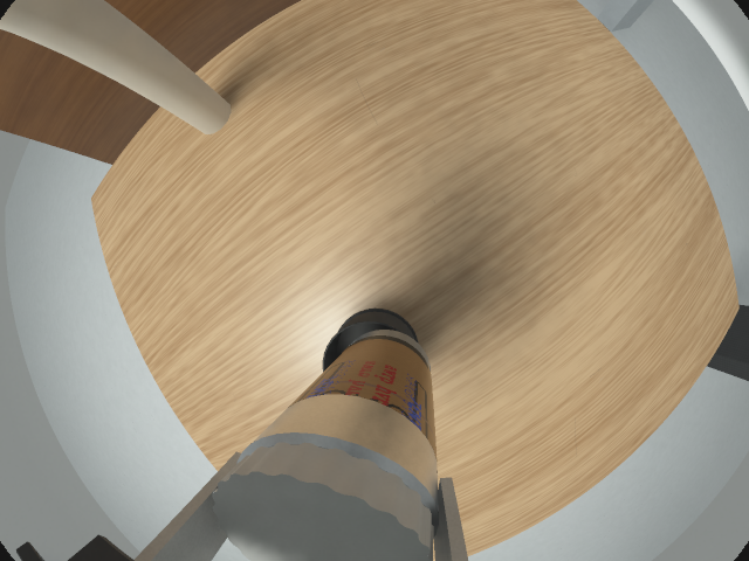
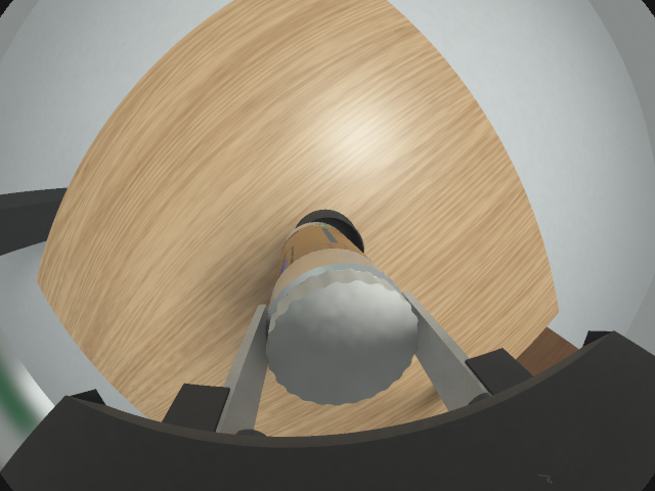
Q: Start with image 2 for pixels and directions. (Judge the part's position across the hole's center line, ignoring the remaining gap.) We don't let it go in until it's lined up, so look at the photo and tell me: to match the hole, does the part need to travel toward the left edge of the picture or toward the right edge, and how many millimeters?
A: Toward the right edge, 10.5 mm
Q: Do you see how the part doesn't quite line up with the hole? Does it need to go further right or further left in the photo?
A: It needs to go further right.
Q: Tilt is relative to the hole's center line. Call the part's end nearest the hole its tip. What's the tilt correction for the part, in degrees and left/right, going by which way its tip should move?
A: 4° right
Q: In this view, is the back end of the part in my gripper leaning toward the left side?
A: No
